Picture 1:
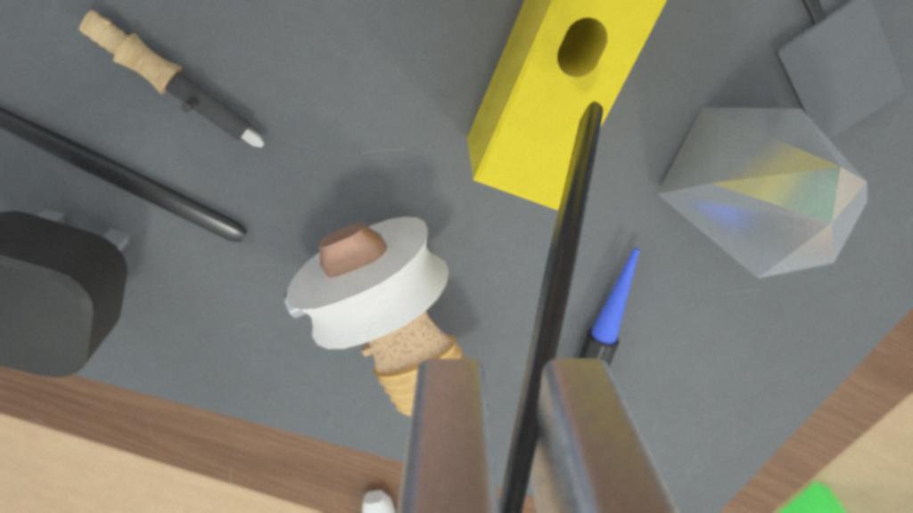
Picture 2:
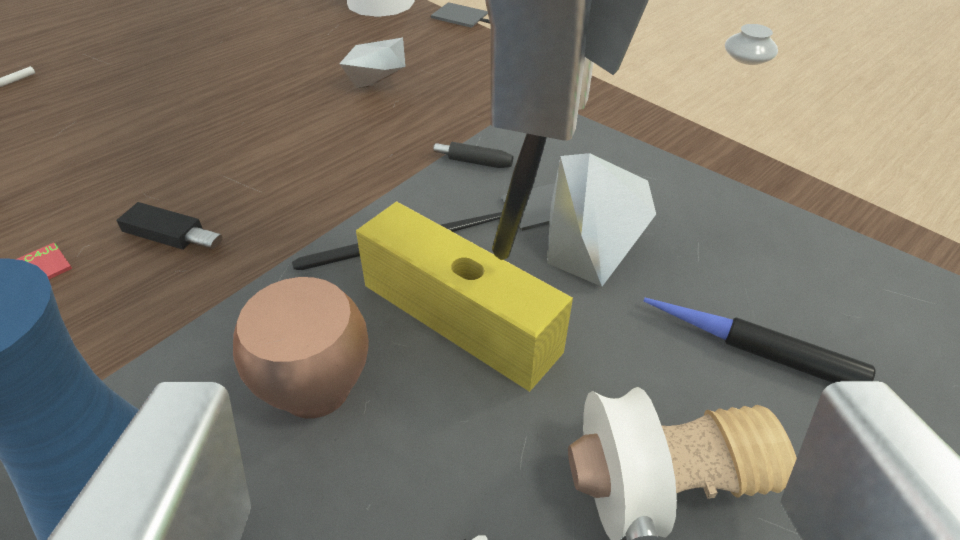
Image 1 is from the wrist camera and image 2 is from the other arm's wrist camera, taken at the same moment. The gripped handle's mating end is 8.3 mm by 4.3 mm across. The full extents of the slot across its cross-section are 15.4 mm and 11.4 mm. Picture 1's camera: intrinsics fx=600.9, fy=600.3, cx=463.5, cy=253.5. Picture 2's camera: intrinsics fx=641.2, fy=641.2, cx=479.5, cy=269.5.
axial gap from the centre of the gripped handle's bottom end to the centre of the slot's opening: 9.8 mm
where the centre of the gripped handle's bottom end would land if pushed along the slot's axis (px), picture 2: (498, 272)
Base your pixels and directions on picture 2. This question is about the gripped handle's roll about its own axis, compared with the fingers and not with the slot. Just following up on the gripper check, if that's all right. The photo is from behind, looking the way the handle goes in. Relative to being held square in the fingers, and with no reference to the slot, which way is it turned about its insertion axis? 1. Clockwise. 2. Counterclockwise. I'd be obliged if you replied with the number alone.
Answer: 1
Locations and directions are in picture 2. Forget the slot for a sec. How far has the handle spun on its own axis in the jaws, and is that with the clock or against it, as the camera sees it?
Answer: 16.3 degrees with the clock
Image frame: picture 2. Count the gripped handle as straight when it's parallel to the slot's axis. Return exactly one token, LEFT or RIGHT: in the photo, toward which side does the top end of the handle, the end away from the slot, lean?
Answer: RIGHT
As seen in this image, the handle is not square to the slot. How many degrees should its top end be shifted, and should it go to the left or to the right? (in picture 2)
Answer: 6.2 degrees, to the left
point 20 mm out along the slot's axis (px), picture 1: (600, 64)
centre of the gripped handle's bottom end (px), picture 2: (499, 255)
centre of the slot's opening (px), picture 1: (582, 48)
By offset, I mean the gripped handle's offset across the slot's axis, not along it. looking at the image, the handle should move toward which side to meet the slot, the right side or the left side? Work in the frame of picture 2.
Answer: the left side
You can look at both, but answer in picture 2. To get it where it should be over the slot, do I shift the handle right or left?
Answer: left
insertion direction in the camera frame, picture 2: [-0.01, 0.70, 0.71]
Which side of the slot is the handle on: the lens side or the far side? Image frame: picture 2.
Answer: the lens side
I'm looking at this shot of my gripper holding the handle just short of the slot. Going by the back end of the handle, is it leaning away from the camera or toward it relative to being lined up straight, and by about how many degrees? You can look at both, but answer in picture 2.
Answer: Toward the camera, 19.6°
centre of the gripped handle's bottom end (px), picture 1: (592, 109)
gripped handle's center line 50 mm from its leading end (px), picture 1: (568, 225)
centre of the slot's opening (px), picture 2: (467, 268)
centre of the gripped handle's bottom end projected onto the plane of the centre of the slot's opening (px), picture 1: (584, 99)
